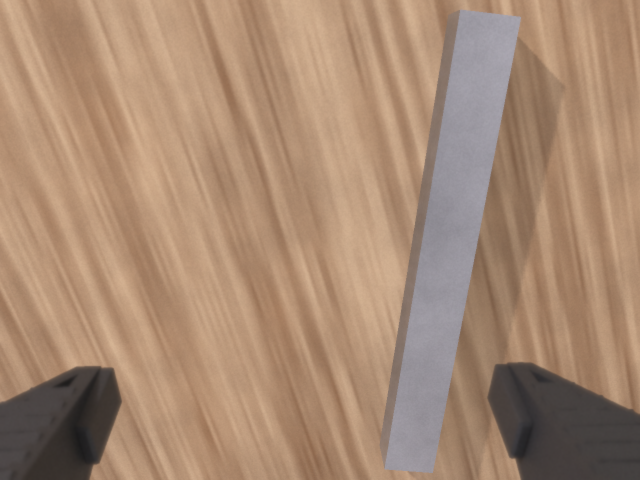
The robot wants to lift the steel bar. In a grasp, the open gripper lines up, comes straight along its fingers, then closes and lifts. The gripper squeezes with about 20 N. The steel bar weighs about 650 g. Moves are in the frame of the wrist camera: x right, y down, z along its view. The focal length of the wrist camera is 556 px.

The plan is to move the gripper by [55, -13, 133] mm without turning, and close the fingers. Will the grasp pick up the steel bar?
Yes

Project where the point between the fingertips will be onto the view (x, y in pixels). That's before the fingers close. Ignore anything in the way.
[440, 273]

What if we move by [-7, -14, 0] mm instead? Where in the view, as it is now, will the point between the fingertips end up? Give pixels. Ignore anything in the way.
[269, 308]

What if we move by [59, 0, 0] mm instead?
[614, 382]

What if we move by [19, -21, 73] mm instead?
[370, 260]

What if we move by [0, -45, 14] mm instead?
[307, 156]

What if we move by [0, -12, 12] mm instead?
[305, 311]

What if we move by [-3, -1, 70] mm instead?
[303, 322]
